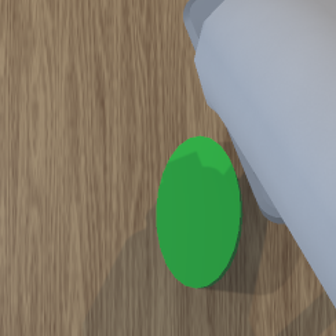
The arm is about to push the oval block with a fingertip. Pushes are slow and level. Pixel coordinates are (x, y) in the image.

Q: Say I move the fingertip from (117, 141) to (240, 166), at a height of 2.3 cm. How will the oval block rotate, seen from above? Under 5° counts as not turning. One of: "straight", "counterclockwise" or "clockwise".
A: clockwise
